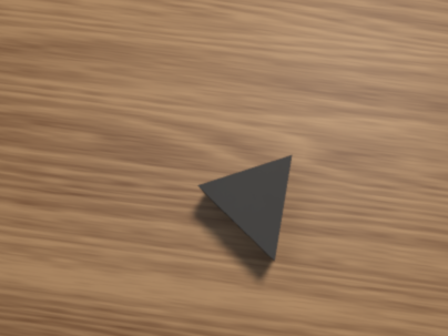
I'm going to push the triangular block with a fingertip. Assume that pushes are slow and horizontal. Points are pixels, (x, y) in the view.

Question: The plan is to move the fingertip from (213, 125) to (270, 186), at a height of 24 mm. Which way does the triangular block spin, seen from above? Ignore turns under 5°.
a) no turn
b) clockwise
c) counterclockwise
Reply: b
